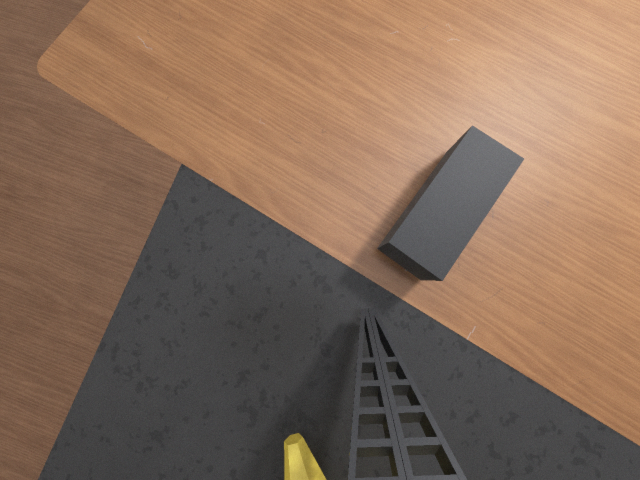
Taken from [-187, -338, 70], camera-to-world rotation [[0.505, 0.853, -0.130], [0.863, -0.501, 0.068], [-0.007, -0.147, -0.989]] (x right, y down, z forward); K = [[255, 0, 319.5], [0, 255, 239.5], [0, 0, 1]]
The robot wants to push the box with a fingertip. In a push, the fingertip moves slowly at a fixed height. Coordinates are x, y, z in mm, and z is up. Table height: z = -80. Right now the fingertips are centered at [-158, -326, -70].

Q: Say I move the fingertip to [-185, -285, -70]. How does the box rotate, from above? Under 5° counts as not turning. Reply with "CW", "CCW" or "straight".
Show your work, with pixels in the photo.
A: The push goes from [367, 313] to [404, 232].
In the photo, it goes mostly up.
The center of mass is at [445, 207]. Projected to the push's height, it's at [441, 209].
The push's line passes left of the center of mass.
Pushing up, left of the center of mass, turns it clockwise.
Answer: CW

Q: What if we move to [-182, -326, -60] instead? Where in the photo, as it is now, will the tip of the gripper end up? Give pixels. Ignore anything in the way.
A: [345, 273]

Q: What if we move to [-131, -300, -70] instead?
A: [436, 334]
